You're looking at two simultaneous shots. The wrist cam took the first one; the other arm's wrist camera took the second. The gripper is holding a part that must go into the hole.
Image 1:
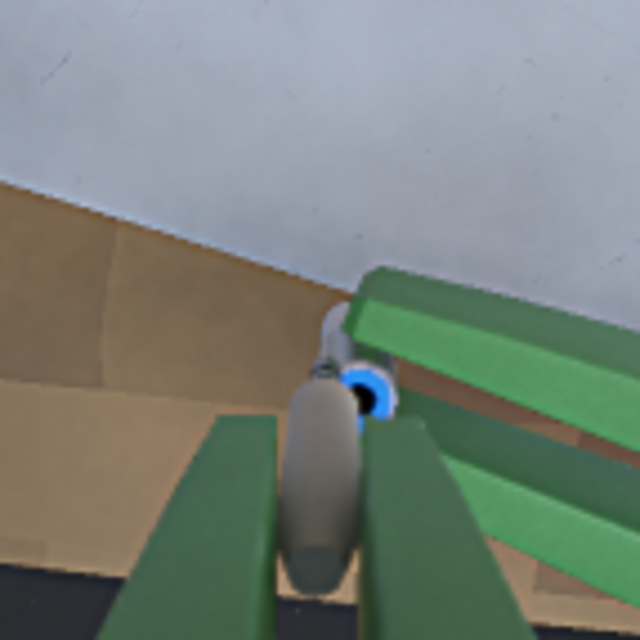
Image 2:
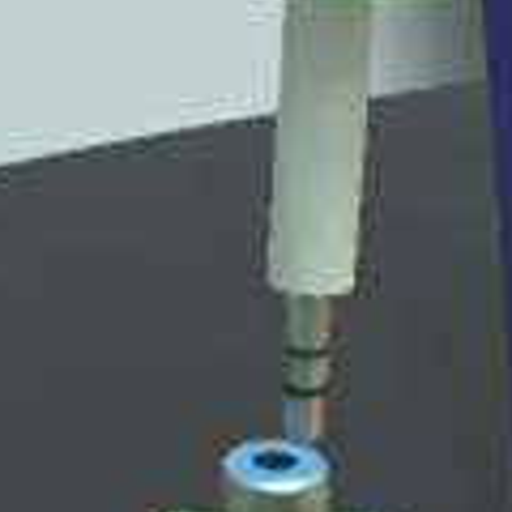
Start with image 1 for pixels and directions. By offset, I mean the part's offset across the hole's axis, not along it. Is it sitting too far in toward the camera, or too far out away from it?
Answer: Too far in toward the camera

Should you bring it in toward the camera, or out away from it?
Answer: Out away from it

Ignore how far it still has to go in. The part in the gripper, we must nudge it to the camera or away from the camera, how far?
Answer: Away from the camera, 4 mm.

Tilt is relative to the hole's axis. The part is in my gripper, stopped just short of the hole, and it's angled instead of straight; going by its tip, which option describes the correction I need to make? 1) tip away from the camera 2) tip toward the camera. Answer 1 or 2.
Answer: 2

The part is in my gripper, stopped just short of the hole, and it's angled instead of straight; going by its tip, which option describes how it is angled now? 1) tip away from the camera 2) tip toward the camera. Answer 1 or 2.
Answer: 1

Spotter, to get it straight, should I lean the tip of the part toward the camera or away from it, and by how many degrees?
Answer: Toward the camera, 2°

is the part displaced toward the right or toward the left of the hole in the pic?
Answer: toward the left

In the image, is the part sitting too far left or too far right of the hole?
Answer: Left

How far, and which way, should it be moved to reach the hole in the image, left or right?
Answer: 4 mm right
